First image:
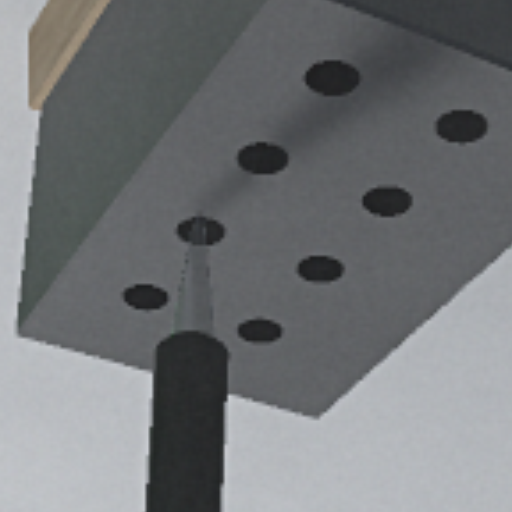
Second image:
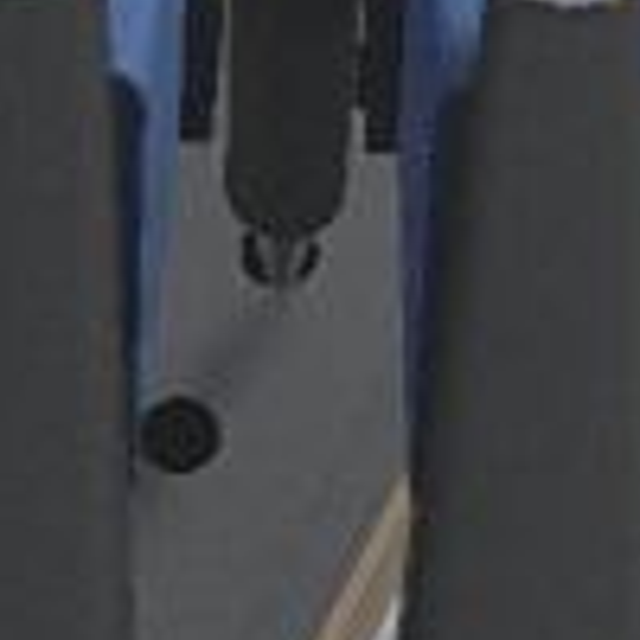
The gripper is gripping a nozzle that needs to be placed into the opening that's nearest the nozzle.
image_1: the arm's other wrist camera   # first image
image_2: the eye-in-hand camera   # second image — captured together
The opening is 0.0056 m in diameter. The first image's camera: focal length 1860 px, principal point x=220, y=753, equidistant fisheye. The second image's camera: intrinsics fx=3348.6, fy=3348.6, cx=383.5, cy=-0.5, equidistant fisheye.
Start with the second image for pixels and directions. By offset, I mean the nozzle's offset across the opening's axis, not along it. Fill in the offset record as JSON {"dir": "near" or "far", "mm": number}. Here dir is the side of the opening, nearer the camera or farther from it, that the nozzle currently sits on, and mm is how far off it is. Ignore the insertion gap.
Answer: {"dir": "near", "mm": 3.6}
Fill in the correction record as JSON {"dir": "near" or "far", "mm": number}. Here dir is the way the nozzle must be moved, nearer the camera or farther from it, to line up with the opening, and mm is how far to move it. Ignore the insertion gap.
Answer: {"dir": "far", "mm": 3.6}
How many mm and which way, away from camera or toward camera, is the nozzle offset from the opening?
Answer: 3.6 mm toward the camera.
